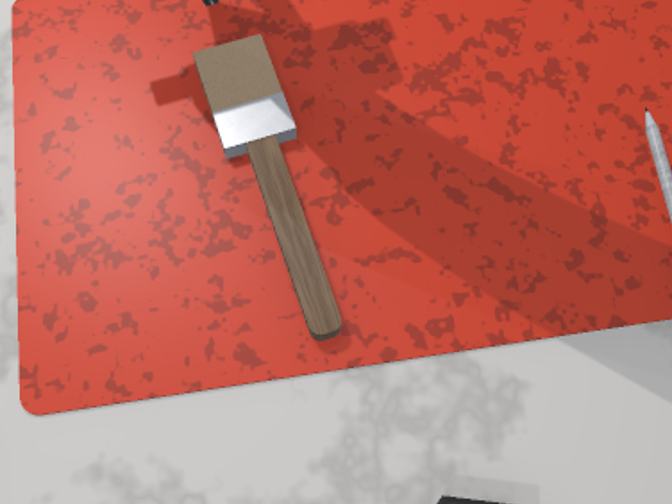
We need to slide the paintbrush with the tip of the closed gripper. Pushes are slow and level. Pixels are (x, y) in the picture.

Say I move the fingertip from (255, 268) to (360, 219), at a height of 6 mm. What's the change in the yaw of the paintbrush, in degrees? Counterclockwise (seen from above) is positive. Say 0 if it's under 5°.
28

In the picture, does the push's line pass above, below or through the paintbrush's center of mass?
Below it

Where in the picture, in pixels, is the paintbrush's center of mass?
(264, 153)

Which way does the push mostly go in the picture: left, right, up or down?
right
